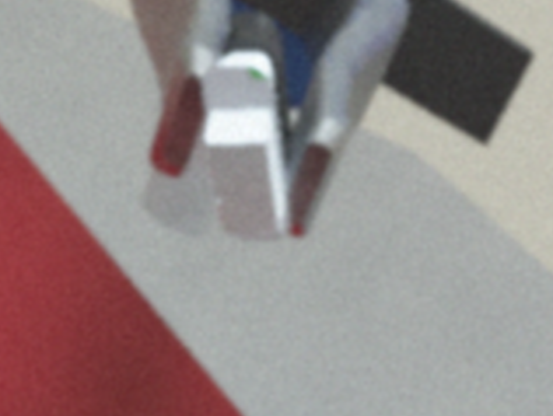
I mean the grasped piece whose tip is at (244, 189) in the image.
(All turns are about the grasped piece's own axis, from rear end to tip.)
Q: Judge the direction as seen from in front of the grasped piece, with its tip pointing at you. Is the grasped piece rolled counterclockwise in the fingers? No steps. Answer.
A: Yes

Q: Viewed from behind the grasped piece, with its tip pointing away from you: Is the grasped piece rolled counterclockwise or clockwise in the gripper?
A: Clockwise
